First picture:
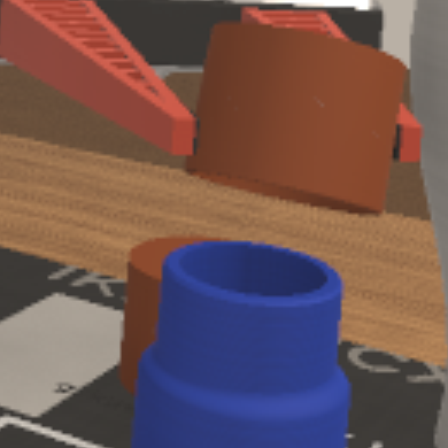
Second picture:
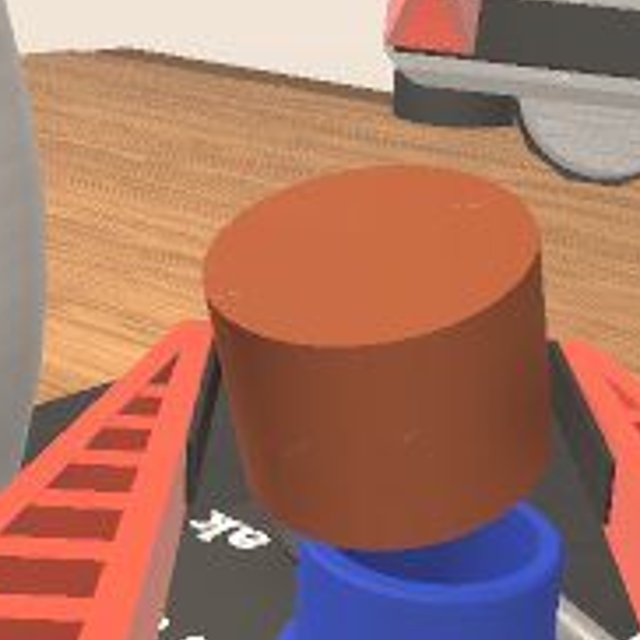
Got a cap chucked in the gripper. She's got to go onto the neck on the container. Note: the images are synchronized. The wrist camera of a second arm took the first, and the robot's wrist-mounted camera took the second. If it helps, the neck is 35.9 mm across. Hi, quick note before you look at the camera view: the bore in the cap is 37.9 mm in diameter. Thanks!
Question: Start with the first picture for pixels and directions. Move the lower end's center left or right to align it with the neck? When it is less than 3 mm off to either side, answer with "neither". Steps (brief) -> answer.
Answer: Lower end at x=281, y=193, neck at x=252, y=269
Gap along the axis ≈ 14.2 mm
Pushed straight on, it lands at x=275, y=263
Its miss has a component of 22.1 px right
Scale that way ≈ 5.02 px/mm
Offset = 22.1 / 5.02 = 4.4 mm
Final answer: left
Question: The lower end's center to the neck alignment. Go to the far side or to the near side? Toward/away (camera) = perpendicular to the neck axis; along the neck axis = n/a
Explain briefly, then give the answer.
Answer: The first picture: lower end at x=281, y=193, neck at x=252, y=269
The second picture: lower end at x=398, y=440, neck at x=432, y=530
Let g be the gap along the axis, d the offset away from the first picture's camera, and s the offset to the right in the first picture
s ≈ 4.4 mm
In the first picture it looks 15.0 mm out along the axis: 0.95 g + 0.31 d = 15.0
In the second picture it looks 10.9 mm out along the axis: 0.89 g - 0.44 d + 0.1 s = 10.9
Solving: g = 14.2 mm, d = 4.9 mm
Final answer: near side
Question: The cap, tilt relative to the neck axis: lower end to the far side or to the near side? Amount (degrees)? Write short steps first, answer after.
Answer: If it were straight, the cap would be seen about 75° from end-on
It's seen about 93° from end-on
Its tail end leans 93 - 75 = 18° to the far side, so its lower end points to the near side
Final answer: 18 degrees to the near side
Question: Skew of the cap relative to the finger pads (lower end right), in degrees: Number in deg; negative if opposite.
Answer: -11
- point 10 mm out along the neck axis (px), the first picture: x=257, y=219
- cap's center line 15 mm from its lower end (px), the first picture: x=295, y=119
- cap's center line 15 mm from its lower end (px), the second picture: x=384, y=347
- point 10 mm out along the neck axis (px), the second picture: x=437, y=462
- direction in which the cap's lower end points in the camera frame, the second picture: [0.13, 0.87, 0.48]
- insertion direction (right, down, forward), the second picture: [-0.06, 0.97, 0.23]
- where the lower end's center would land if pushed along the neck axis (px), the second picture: x=390, y=539
